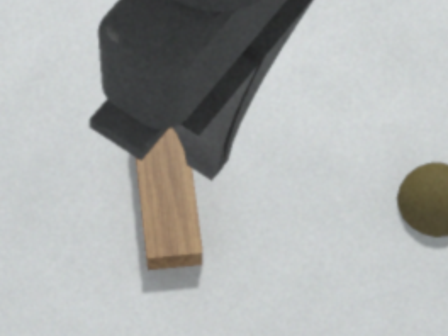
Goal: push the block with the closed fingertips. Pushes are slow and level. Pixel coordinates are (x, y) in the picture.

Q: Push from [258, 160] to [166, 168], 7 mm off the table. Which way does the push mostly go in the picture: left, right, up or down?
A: left

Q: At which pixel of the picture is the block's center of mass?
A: [167, 194]

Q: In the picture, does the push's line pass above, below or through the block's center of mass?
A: Above it

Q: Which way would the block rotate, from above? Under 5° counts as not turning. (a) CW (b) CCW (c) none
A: b
